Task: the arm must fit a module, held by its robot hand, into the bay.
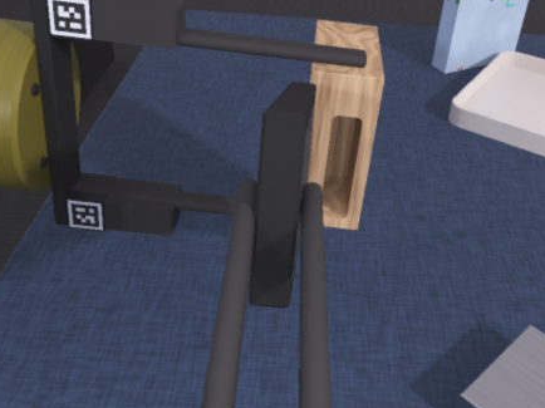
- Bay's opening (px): (340,169)
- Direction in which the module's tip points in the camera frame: [0.04, -0.18, 0.98]
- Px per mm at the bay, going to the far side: 2.0
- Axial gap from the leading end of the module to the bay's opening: 10 mm
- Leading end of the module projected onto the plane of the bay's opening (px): (299,131)
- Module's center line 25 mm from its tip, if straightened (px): (293,178)

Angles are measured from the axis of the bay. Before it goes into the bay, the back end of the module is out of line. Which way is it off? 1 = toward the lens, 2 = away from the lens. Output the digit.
1

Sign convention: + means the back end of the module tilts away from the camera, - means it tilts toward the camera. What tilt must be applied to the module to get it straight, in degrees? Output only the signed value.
+20

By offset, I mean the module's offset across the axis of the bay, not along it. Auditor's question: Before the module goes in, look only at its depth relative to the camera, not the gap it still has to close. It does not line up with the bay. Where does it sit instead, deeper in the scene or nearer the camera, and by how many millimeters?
Nearer the camera, 17 mm

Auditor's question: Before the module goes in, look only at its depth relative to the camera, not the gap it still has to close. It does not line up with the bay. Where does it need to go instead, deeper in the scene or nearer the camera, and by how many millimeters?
Deeper in the scene, 17 mm
